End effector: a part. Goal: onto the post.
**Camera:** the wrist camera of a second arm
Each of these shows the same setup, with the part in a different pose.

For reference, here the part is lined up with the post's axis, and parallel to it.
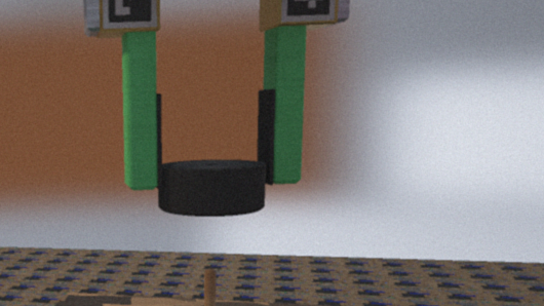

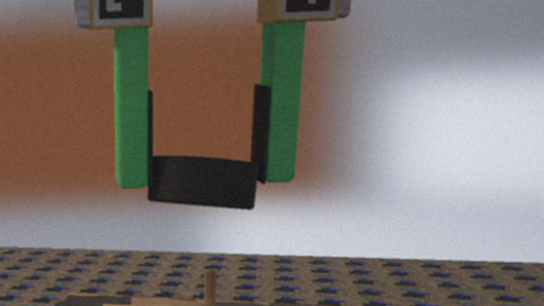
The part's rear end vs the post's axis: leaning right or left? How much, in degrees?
Right, 5 degrees
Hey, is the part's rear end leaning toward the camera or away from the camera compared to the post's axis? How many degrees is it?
Away, 10 degrees

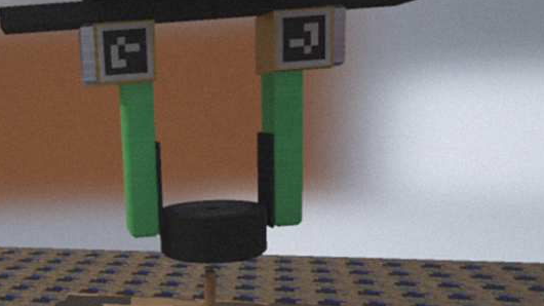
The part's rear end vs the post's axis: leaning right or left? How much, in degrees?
Left, 2 degrees
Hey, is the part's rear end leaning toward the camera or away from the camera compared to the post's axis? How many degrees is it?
0 degrees

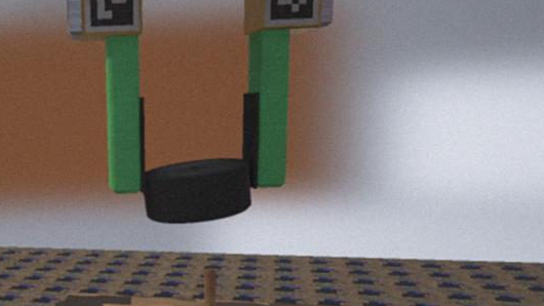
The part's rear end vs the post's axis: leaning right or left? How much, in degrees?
Left, 6 degrees
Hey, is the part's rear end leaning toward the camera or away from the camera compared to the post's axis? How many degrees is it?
Toward, 3 degrees

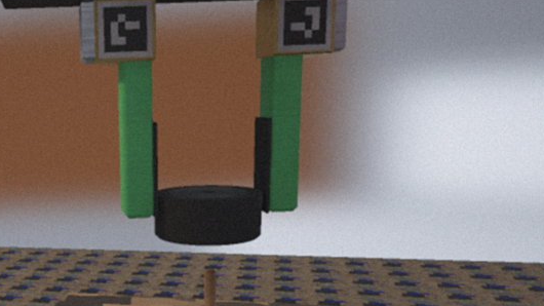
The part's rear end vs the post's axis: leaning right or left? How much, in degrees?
0 degrees
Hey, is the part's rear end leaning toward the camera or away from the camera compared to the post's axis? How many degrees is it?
0 degrees

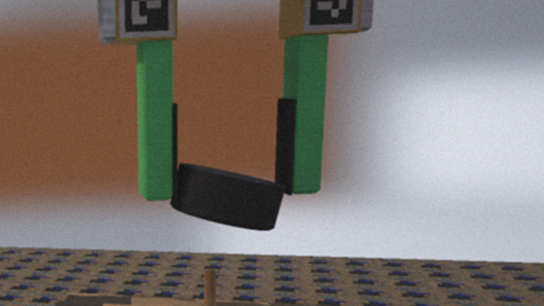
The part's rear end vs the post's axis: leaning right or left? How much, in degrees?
Right, 13 degrees
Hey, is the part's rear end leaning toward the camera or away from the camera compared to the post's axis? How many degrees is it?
Away, 3 degrees

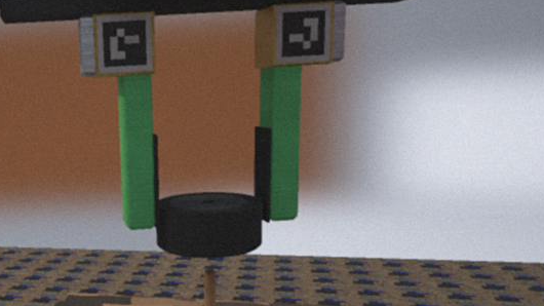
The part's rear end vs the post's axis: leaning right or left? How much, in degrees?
Left, 1 degree
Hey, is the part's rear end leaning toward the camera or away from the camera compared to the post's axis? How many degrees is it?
Toward, 3 degrees

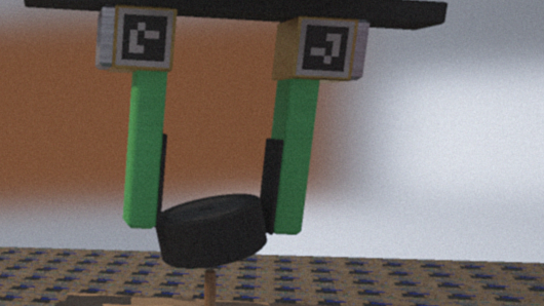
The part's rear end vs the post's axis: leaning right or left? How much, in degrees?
Left, 11 degrees
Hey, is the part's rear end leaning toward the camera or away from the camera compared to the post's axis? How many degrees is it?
Toward, 4 degrees
